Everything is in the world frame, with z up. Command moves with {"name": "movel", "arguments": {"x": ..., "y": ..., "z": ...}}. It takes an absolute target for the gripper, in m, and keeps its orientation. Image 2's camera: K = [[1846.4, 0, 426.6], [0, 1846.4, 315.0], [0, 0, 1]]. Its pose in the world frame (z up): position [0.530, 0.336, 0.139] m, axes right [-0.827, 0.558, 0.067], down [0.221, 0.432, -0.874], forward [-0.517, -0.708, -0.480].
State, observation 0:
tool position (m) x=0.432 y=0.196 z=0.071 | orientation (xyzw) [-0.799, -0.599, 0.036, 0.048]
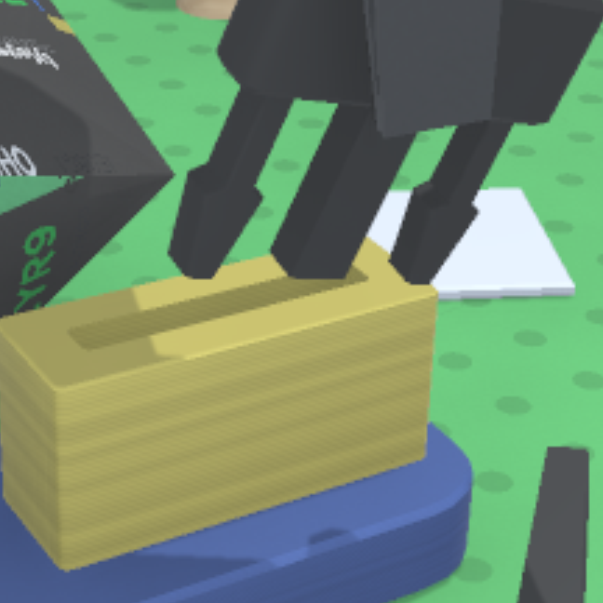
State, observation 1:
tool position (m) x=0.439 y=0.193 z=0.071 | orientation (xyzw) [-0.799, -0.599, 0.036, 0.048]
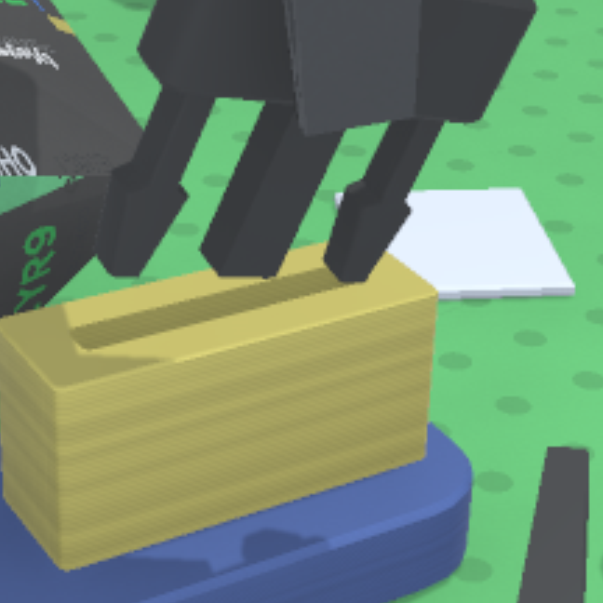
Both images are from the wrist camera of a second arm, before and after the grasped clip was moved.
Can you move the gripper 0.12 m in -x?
{"name": "movel", "arguments": {"x": 0.319, "y": 0.193, "z": 0.071}}
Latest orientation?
[-0.799, -0.599, 0.036, 0.048]
